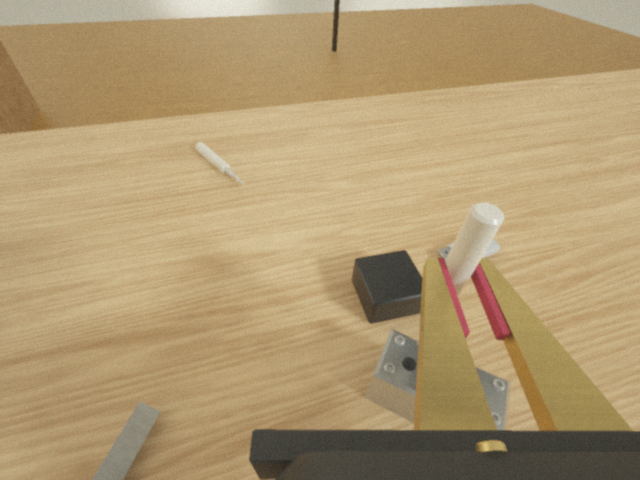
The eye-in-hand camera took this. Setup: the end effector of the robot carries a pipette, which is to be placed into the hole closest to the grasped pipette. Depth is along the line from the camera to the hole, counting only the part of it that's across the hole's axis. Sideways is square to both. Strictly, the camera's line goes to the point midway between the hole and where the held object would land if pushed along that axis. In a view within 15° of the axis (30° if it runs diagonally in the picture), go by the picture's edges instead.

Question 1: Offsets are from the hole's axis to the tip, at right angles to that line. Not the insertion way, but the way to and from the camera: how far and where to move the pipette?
7 mm closer to the camera
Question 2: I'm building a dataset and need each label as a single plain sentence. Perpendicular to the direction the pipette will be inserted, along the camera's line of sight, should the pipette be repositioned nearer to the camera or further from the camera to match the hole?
It should be repositioned nearer to the camera.
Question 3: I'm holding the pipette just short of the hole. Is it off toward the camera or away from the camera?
It's off away from the camera.
